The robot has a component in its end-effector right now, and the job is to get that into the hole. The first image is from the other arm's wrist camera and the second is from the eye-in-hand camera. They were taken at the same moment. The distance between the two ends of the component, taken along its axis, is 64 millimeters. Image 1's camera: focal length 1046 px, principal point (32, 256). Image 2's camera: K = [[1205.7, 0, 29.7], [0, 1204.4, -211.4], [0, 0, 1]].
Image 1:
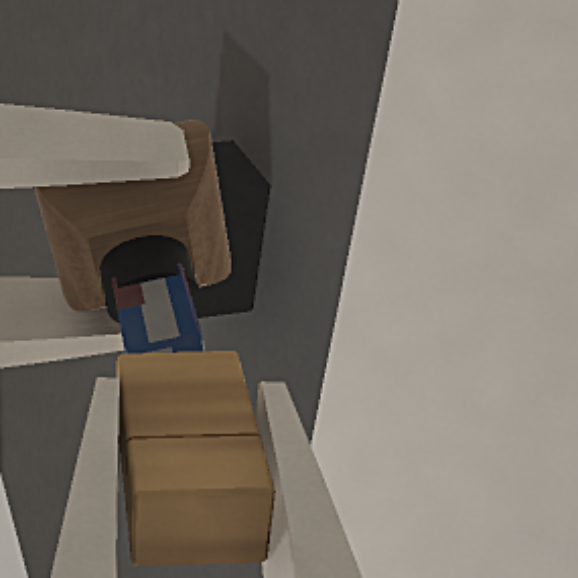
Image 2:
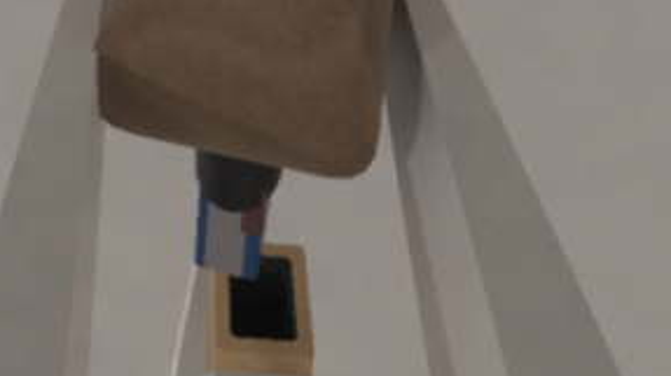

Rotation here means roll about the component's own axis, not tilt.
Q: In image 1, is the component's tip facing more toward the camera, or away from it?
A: Toward
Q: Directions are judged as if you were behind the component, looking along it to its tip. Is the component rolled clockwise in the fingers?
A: Yes
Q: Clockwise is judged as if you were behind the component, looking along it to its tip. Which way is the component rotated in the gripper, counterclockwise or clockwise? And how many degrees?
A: Clockwise, 11.5°
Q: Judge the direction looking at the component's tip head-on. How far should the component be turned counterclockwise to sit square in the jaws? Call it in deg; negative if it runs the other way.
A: -11.5
